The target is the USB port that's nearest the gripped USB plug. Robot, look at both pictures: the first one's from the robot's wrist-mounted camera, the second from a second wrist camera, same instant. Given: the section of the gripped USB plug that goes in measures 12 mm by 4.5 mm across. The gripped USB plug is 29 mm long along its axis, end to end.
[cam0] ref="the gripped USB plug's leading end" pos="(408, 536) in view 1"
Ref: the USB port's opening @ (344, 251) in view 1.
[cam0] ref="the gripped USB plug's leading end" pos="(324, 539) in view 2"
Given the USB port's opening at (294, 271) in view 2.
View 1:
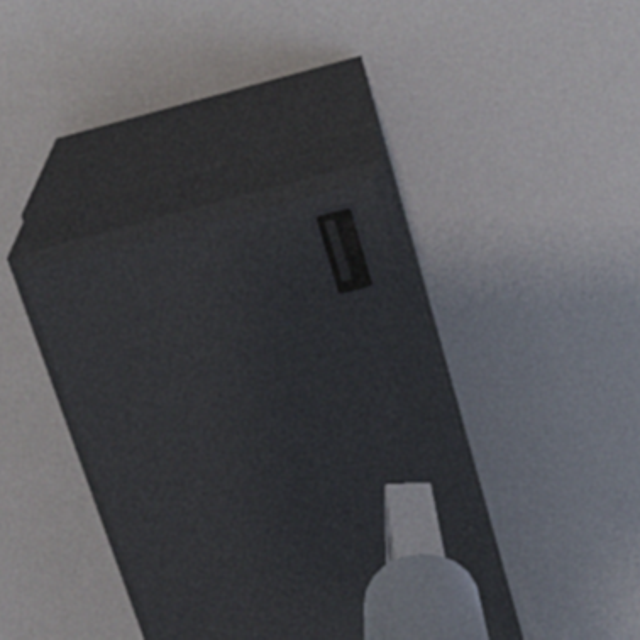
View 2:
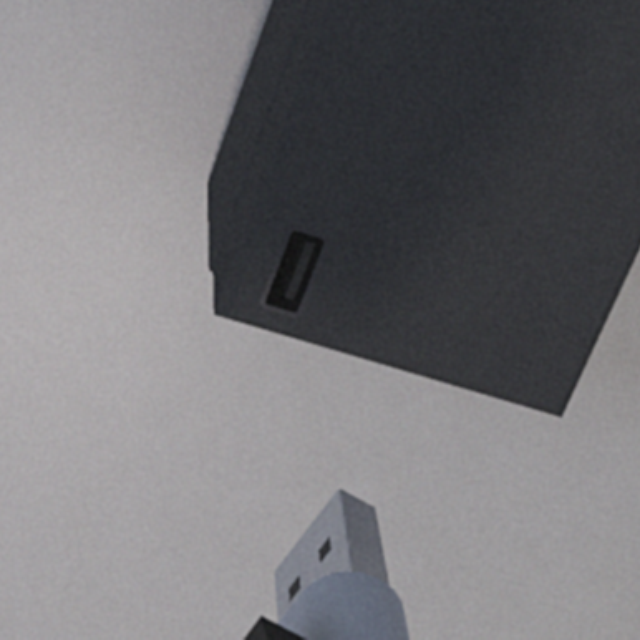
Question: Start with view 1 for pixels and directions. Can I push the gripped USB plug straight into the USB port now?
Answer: No. Roll the gripped USB plug 14° counterclockwise, as seen from its tail end. Shift the gripped USB plug 3 mm left and 2 mm towards the camera. Then slide it straight in.

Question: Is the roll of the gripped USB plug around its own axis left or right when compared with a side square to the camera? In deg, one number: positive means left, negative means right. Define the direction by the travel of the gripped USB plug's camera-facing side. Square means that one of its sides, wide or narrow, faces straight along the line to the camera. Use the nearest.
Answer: -7
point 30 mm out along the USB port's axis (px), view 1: (357, 356)
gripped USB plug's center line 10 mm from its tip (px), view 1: (419, 604)
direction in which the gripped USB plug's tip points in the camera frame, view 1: [0.00, -0.22, 0.97]
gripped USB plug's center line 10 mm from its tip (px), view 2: (333, 612)
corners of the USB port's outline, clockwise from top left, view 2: (292, 229), (325, 239), (296, 313), (264, 303)
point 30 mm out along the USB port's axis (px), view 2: (311, 383)
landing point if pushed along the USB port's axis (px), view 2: (284, 255)
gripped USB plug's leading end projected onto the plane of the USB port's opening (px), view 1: (364, 260)
